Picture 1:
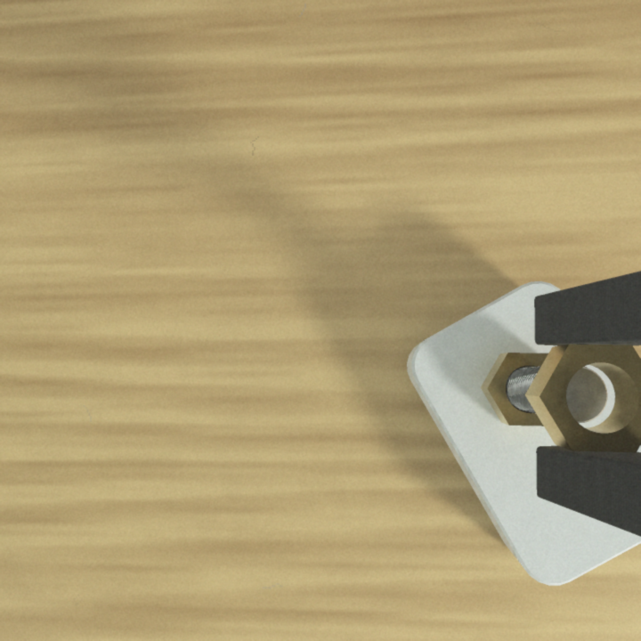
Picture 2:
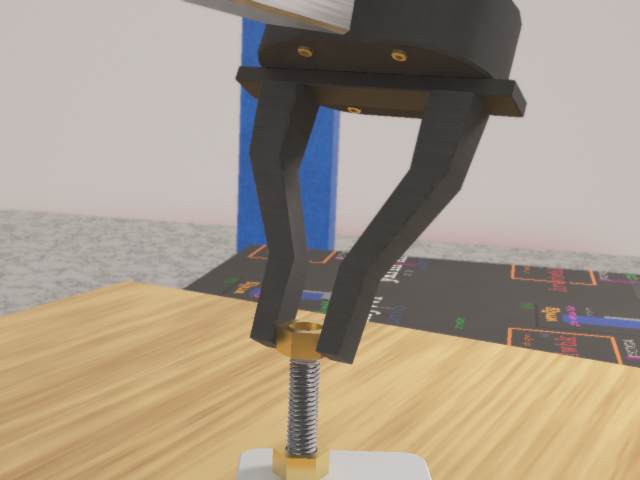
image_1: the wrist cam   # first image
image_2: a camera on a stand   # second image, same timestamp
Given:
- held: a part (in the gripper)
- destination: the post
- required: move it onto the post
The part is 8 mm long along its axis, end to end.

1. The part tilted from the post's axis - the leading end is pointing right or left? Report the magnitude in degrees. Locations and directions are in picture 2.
0 degrees
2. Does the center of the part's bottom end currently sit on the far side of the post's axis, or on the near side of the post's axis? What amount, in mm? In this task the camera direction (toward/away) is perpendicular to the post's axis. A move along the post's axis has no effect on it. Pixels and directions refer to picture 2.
0.2 mm to the near side
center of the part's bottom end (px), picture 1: (581, 395)
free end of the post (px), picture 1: (578, 394)
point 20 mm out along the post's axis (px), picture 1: (630, 400)
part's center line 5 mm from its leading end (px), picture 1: (593, 396)
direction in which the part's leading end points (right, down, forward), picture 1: [0.08, 0.11, 0.99]
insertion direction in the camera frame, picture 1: [0.09, 0.10, 0.99]
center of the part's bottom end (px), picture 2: (305, 352)
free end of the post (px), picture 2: (304, 357)
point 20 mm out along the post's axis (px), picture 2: (307, 296)
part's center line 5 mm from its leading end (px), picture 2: (305, 337)
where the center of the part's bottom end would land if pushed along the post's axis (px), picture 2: (305, 358)
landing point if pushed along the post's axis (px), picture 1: (577, 395)
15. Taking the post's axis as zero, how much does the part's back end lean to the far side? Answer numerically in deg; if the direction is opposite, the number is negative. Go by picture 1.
0
